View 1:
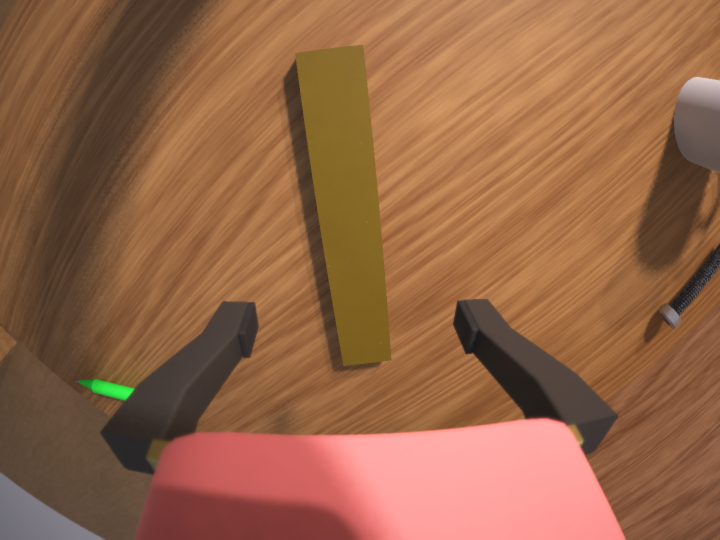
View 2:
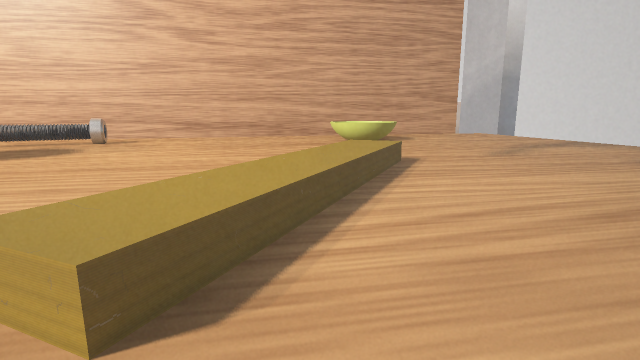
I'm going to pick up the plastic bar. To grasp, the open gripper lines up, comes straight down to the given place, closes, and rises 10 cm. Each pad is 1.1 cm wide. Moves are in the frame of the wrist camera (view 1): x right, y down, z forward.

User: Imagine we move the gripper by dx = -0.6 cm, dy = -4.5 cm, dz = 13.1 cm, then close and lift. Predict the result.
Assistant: It's held firmly, and lifts cleanly.

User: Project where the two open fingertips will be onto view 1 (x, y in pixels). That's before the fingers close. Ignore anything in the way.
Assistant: [299, 227] and [398, 227]

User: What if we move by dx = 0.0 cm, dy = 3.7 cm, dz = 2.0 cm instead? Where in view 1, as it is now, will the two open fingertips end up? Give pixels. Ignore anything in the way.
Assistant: [273, 397] and [439, 393]

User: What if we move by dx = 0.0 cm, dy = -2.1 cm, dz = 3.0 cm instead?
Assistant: [276, 257] and [437, 257]
